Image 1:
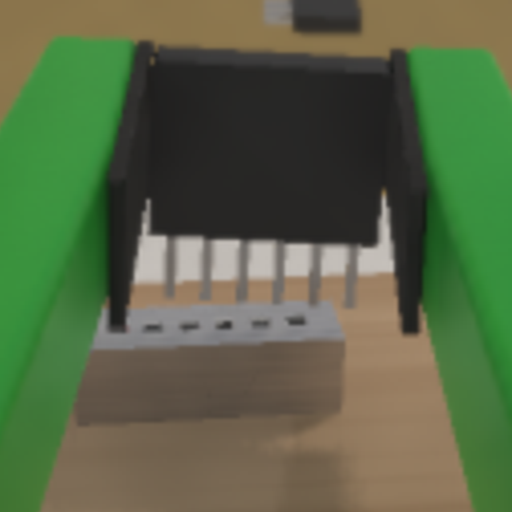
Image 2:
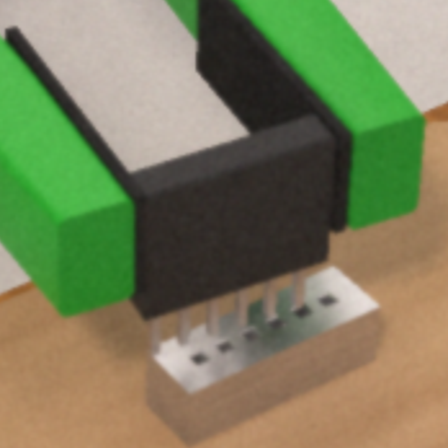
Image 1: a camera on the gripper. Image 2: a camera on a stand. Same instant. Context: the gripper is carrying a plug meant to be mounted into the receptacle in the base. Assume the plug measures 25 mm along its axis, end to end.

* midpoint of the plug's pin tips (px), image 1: (259, 301)
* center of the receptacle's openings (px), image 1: (207, 324)
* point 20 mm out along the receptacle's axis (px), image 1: (210, 133)
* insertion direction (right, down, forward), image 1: [-0.03, 0.93, 0.36]
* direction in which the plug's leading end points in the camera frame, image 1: [-0.06, 0.94, 0.32]
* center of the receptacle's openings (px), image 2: (263, 328)
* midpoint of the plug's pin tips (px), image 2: (226, 327)
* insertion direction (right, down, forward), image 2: [0.05, 0.78, 0.62]
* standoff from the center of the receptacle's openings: 2.4 mm
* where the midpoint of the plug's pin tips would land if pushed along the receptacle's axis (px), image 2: (225, 344)
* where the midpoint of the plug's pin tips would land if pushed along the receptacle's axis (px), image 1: (258, 323)
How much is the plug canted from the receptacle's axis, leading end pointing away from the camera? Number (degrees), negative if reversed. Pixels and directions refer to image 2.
3
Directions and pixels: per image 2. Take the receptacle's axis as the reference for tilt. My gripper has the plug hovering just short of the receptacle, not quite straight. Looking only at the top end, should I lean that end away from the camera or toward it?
Away from the camera.
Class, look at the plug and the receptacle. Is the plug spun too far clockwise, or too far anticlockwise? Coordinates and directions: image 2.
clockwise
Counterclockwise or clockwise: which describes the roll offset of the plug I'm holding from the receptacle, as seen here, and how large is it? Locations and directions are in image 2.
Clockwise, 9°.
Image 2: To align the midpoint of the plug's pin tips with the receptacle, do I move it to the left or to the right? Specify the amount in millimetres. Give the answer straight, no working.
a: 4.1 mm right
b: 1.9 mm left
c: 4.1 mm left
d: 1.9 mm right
a
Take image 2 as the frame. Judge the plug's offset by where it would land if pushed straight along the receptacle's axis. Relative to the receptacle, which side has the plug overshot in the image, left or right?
Left
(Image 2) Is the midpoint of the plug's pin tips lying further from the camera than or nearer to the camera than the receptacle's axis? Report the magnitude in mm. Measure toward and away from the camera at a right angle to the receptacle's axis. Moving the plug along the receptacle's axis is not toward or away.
nearer, 2.9 mm
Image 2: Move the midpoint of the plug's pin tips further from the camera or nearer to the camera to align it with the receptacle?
further
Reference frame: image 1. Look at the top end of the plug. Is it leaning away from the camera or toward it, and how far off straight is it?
Away from the camera, 2 degrees
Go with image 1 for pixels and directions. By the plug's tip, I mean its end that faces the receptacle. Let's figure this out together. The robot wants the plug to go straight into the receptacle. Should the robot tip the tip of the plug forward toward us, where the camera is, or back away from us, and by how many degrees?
Back away from us, 2 degrees.
